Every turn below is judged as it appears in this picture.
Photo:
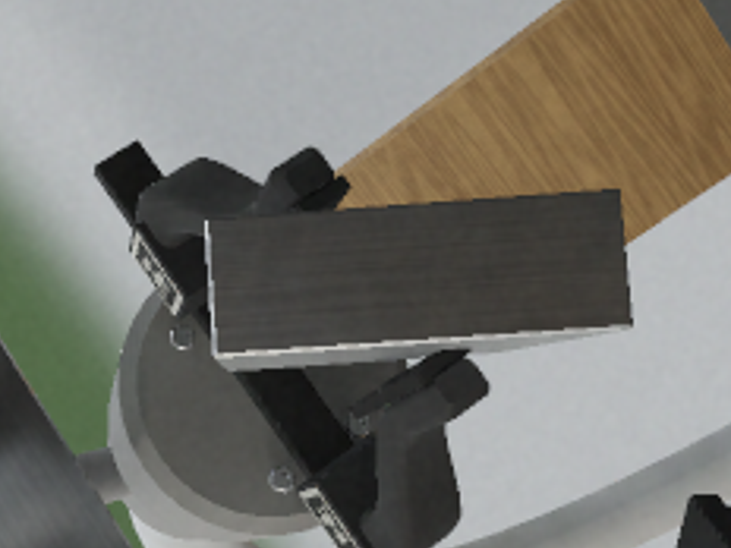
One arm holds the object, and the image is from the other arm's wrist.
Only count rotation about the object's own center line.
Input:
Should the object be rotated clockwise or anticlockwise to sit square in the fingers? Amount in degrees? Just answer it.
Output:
anticlockwise, 31°
